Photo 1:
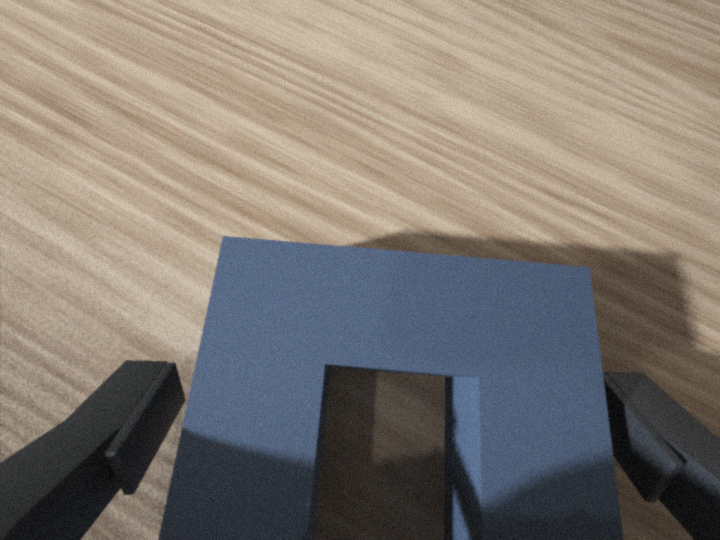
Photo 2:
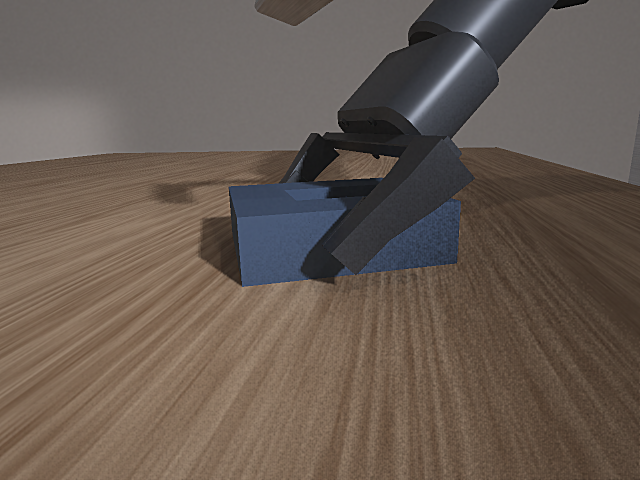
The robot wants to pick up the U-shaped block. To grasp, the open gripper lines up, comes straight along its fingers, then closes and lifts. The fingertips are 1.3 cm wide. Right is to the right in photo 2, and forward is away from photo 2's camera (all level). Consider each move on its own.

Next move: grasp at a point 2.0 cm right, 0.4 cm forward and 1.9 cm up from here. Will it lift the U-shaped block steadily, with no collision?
No

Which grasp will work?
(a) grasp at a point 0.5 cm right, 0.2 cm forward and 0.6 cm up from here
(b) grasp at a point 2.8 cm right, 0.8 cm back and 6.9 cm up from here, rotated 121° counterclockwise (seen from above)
(a)

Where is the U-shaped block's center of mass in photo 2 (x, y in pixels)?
[318, 220]

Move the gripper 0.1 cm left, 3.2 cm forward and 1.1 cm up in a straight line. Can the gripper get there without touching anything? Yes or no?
No

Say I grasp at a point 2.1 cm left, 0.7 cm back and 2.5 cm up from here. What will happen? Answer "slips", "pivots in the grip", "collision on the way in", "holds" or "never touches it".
never touches it

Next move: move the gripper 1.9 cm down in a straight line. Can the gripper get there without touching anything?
No

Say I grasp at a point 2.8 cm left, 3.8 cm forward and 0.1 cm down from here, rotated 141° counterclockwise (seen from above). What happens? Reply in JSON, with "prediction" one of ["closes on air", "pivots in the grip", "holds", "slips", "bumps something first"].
{"prediction": "slips"}

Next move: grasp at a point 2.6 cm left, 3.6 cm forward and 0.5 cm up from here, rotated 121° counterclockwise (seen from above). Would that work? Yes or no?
No

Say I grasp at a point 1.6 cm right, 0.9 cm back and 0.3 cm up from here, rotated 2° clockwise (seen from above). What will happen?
A finger hits the U-shaped block on the way in.

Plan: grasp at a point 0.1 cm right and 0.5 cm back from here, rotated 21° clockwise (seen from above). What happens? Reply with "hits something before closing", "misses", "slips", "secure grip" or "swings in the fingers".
hits something before closing

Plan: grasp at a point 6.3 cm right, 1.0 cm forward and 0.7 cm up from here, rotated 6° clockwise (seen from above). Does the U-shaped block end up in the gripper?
No
